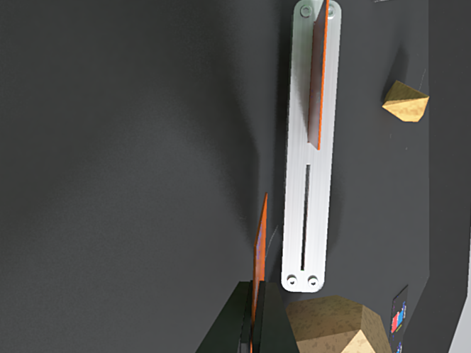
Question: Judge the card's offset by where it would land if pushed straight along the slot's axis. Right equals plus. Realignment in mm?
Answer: 20.9 mm
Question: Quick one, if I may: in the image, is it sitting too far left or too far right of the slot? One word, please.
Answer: left
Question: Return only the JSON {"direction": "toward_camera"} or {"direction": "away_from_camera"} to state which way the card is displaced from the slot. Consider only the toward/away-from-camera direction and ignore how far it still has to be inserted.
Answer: {"direction": "away_from_camera"}
